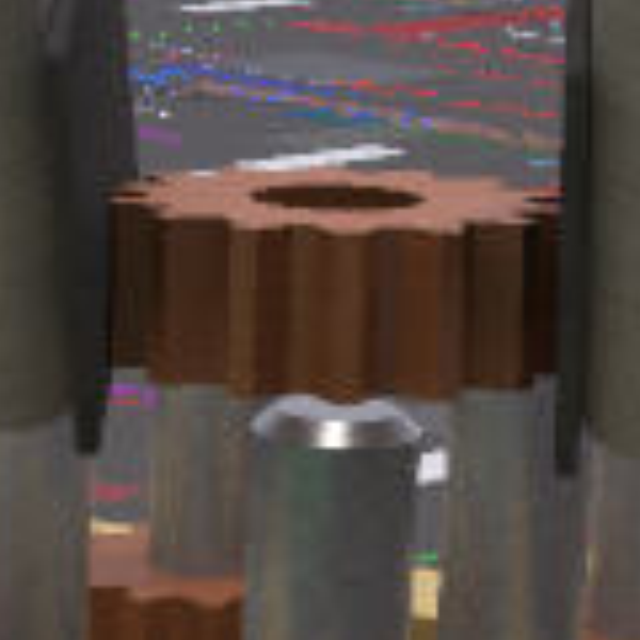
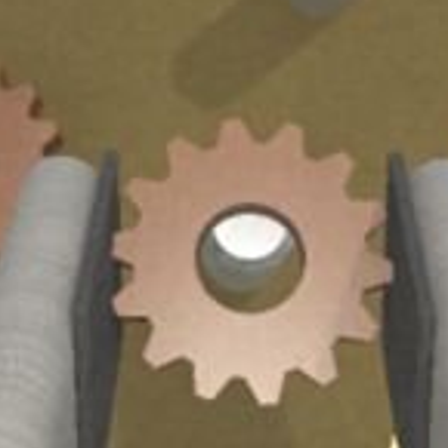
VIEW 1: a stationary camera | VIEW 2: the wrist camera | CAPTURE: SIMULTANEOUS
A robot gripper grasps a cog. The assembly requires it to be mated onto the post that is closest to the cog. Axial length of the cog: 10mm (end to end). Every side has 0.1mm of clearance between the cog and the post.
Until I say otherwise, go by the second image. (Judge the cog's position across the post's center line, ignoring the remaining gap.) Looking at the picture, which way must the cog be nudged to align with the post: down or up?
Up

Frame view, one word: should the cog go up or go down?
up

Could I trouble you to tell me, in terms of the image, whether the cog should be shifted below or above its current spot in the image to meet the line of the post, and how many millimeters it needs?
Above, 5 mm
